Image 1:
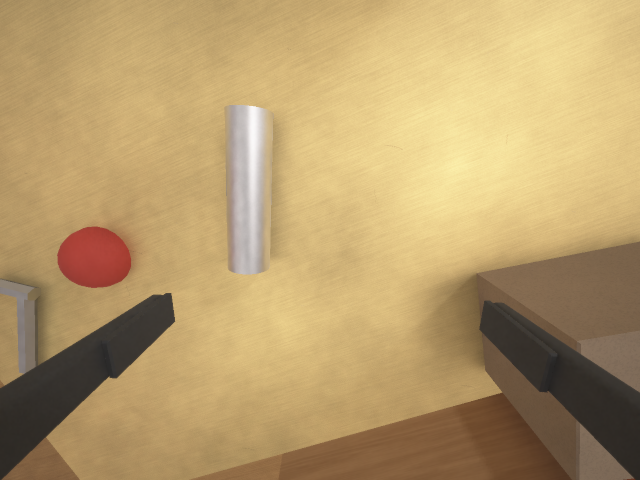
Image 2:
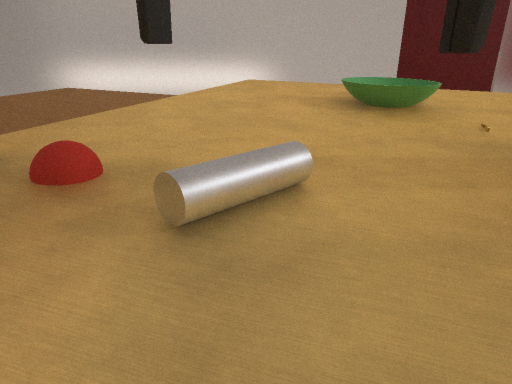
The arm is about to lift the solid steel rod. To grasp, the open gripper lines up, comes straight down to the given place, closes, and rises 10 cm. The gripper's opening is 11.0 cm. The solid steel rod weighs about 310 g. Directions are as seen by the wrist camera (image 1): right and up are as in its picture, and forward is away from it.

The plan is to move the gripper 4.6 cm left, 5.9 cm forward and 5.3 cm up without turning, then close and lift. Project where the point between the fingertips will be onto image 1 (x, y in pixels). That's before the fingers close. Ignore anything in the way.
[244, 192]

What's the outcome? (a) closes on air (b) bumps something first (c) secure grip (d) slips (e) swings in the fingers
c

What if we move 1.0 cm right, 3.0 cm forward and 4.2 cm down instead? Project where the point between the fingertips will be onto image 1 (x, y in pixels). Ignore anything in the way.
[345, 382]

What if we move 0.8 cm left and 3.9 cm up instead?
[302, 201]

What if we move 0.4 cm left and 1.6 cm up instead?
[314, 266]

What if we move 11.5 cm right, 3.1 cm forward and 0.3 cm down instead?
[565, 299]

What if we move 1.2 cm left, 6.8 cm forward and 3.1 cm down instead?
[304, 331]

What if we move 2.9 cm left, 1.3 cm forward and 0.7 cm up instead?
[252, 285]

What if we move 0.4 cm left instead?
[313, 310]

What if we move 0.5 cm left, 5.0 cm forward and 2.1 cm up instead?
[314, 248]
